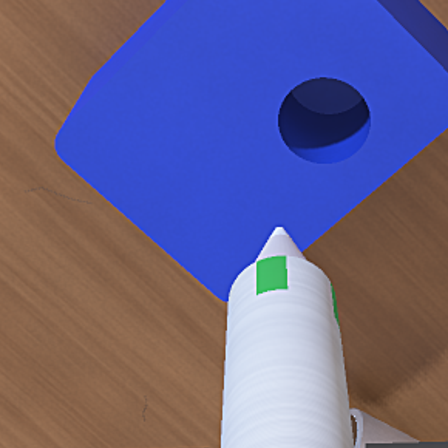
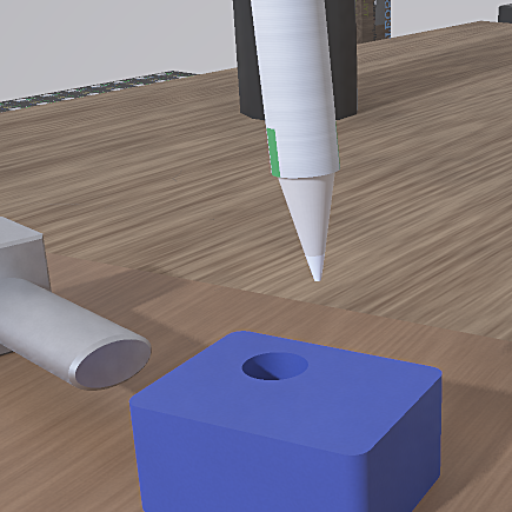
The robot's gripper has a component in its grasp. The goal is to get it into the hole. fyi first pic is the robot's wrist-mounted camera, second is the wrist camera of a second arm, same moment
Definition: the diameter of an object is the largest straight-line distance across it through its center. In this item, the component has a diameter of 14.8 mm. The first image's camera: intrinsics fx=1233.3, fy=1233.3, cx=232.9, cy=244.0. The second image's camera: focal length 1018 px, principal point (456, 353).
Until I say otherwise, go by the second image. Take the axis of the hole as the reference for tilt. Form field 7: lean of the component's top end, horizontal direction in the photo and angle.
Left, 3.8°
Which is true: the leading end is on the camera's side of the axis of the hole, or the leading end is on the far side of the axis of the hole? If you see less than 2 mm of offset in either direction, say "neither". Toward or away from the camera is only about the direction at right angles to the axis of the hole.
camera's side
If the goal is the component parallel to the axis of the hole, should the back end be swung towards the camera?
yes
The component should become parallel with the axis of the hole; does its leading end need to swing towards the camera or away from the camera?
away
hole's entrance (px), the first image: (324, 121)
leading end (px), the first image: (279, 231)
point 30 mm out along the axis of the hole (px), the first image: (316, 197)
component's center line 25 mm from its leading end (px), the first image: (282, 305)
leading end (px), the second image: (317, 280)
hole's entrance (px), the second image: (275, 365)
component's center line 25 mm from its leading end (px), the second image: (306, 170)
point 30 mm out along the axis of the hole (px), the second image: (268, 245)
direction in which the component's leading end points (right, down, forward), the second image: [0.05, 0.93, 0.36]
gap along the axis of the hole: 0.0225 m
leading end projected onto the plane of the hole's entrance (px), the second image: (321, 369)
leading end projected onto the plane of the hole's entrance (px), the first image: (288, 172)
